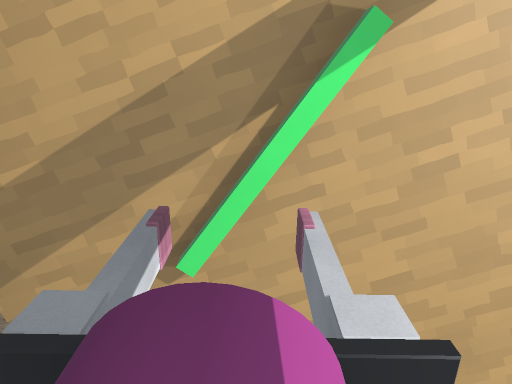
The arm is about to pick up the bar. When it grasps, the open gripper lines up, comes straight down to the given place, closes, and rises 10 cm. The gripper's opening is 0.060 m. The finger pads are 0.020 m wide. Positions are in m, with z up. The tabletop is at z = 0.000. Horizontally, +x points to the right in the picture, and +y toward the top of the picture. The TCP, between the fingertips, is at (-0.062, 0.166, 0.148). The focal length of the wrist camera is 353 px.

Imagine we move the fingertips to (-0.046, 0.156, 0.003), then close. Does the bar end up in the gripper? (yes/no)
yes

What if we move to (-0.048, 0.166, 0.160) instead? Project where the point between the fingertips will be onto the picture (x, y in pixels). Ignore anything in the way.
(262, 240)

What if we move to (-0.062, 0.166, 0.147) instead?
(233, 227)
